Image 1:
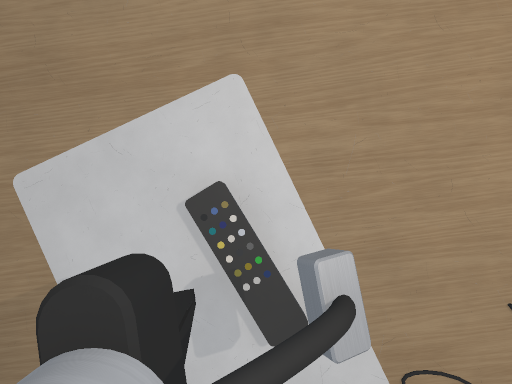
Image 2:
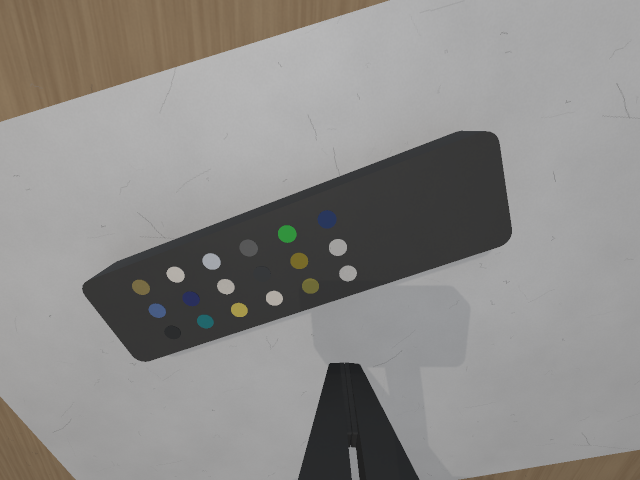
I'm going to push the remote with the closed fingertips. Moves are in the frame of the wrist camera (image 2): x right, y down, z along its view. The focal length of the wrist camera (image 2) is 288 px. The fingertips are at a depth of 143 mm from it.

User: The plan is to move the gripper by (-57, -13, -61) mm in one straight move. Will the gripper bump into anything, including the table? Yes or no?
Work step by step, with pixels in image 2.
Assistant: Path of the gripper's tip: (343, 368) to (158, 417)
Height above the table: 10 mm to 62 mm
Nothing is in the way.
Answer: No
